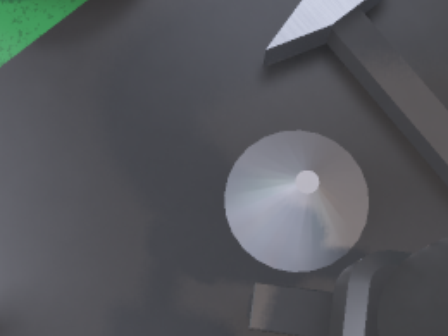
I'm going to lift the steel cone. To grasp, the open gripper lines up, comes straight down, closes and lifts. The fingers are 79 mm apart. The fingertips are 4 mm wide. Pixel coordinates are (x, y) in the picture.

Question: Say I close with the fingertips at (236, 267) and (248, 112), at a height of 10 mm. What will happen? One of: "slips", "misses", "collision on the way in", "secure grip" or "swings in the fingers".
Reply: slips
